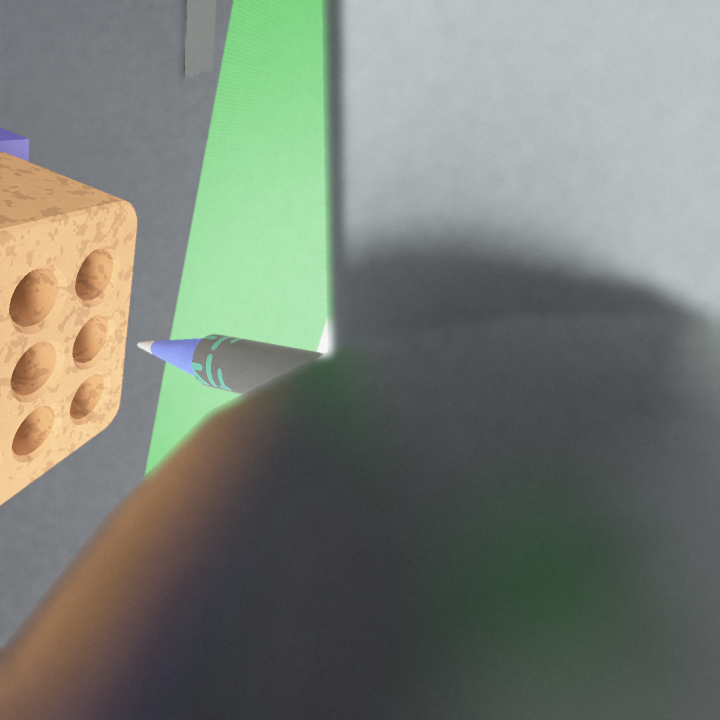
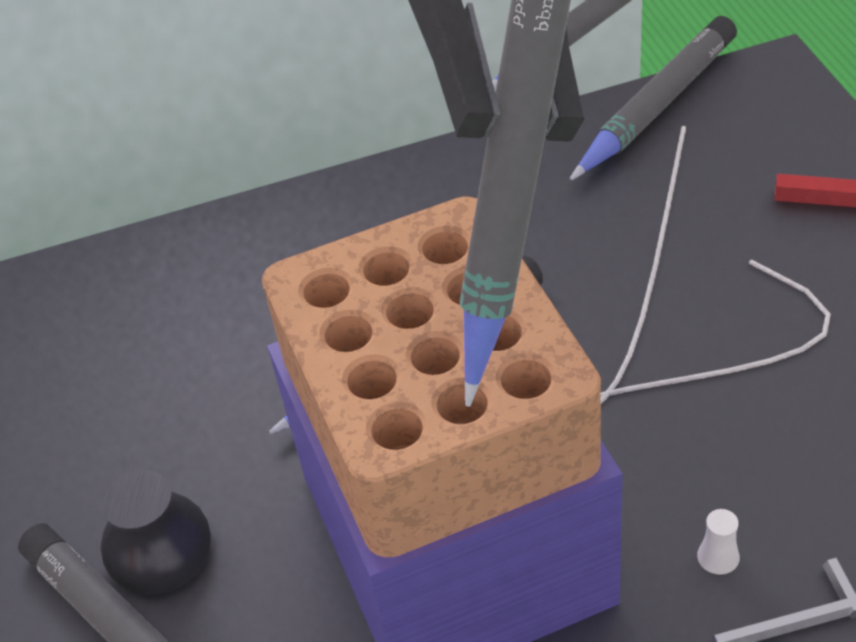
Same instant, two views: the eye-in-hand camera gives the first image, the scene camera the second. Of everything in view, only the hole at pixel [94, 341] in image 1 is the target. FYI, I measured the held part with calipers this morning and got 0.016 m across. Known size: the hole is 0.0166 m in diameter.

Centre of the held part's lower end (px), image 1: (139, 344)
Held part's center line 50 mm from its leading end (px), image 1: (251, 368)
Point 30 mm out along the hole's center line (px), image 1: (176, 377)
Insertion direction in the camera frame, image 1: [-0.91, -0.38, 0.14]
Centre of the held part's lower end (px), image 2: (468, 404)
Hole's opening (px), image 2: (461, 400)
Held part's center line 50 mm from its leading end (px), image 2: (494, 259)
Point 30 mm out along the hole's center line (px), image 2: (454, 339)
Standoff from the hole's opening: 9.7 mm
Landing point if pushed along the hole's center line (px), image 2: (470, 423)
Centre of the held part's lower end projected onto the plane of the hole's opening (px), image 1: (114, 333)
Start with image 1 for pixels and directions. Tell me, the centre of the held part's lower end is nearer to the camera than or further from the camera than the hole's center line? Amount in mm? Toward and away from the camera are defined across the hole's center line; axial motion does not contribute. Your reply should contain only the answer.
Further, 8.5 mm
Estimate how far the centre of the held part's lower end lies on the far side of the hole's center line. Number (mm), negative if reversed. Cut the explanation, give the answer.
8.5
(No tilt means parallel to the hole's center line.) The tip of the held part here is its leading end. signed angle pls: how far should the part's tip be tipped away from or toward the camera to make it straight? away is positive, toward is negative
-25.0°
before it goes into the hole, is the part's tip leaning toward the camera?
no
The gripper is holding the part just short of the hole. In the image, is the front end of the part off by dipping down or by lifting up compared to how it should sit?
down
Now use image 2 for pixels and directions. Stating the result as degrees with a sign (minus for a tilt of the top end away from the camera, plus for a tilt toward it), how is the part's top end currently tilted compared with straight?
-21.6°
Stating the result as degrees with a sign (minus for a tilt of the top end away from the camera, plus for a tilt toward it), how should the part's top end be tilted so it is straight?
+21.6°
